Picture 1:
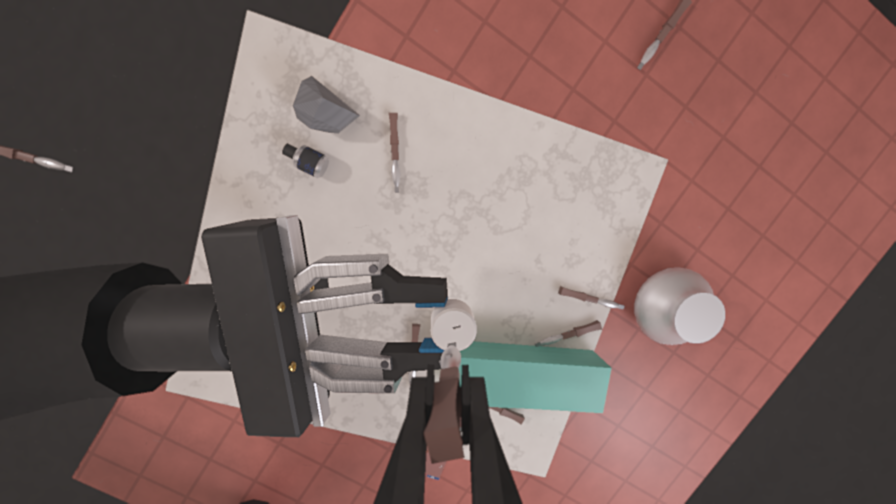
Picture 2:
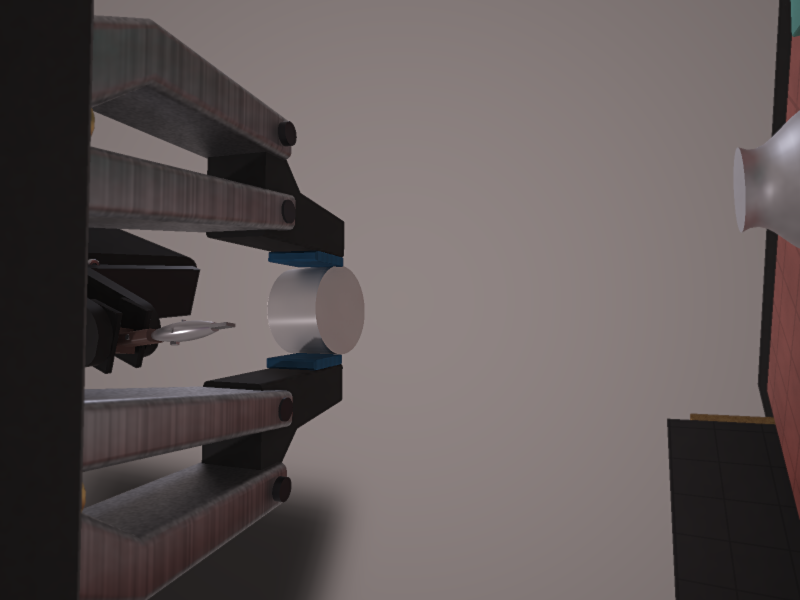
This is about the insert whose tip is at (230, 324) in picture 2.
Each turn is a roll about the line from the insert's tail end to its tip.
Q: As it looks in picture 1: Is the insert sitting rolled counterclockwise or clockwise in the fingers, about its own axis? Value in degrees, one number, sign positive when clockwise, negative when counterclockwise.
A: -13

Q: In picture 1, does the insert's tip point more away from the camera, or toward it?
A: away
